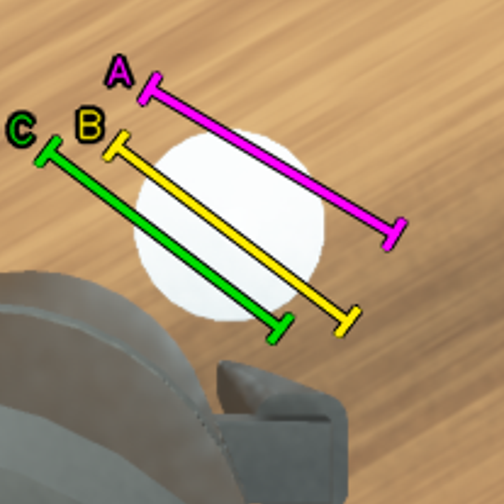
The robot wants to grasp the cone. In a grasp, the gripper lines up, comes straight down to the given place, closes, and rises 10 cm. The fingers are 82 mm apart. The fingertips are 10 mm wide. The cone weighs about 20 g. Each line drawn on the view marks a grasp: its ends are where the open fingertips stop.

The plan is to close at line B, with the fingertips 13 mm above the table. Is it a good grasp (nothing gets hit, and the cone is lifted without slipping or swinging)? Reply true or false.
false
